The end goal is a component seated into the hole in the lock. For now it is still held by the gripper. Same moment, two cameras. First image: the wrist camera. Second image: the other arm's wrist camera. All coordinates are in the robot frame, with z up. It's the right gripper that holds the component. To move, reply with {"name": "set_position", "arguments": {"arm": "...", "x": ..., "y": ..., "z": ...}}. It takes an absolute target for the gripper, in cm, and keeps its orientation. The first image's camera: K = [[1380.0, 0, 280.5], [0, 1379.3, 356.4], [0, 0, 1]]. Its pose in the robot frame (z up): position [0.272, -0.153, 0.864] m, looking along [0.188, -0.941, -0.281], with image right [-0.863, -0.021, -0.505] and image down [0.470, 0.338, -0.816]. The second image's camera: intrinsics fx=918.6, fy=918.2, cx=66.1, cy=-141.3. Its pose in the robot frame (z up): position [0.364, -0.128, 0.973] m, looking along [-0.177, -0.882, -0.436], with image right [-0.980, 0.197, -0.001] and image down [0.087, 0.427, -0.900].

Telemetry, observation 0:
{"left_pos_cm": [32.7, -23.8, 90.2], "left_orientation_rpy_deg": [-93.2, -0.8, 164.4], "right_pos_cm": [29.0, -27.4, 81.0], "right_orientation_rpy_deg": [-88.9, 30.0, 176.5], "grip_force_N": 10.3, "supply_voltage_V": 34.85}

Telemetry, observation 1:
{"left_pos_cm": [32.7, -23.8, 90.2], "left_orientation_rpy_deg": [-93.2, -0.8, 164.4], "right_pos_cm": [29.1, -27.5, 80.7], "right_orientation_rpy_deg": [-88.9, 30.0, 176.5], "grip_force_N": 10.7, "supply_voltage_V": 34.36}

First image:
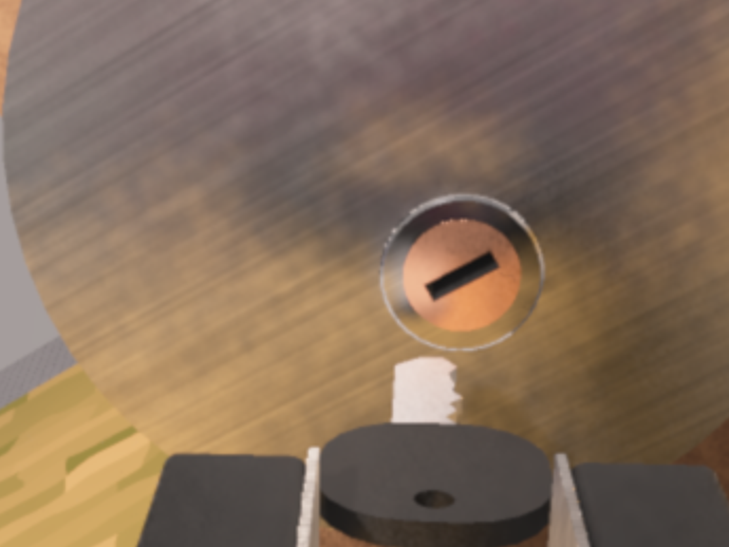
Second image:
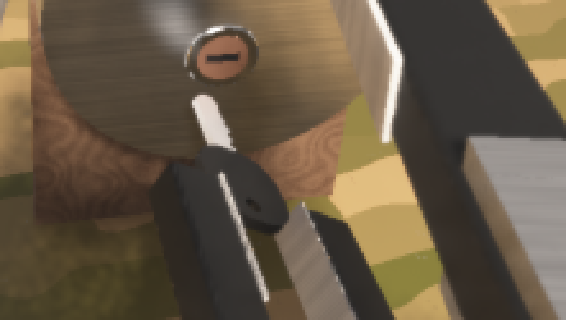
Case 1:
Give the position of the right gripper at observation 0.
[29.0, -27.4, 81.0]
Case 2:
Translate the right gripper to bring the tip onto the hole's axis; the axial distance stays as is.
{"name": "set_position", "arguments": {"arm": "right", "x": 28.4, "y": -27.4, "z": 81.3}}
